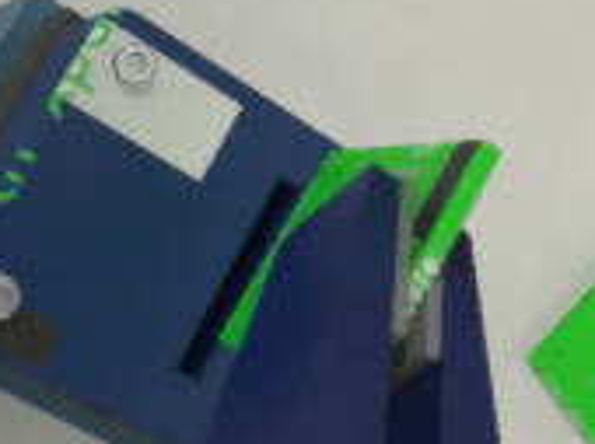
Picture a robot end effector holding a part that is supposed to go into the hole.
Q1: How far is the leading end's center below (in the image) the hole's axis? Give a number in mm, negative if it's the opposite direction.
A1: -4.0

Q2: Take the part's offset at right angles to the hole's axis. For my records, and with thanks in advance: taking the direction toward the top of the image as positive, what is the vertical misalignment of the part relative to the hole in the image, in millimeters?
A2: +4.0 mm

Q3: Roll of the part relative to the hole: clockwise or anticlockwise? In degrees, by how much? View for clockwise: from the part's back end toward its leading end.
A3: Clockwise, 4°

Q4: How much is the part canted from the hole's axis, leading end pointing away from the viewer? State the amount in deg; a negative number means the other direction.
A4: -1

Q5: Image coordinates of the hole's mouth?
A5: (240,277)

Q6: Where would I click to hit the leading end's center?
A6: (283,247)

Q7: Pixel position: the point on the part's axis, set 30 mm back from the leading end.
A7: (422,256)

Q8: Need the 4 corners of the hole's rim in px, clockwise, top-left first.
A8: (280,177), (301,190), (199,381), (177,369)

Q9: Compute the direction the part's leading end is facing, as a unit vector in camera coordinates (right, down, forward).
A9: [-0.50, 0.04, 0.86]

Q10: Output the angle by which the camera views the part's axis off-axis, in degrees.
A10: 24°

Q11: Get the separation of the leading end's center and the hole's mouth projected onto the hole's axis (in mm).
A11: 11.8 mm

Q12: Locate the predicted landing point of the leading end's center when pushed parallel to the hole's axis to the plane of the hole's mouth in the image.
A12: (243,243)

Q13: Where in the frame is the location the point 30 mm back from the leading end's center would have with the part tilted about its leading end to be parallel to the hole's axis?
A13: (417,261)
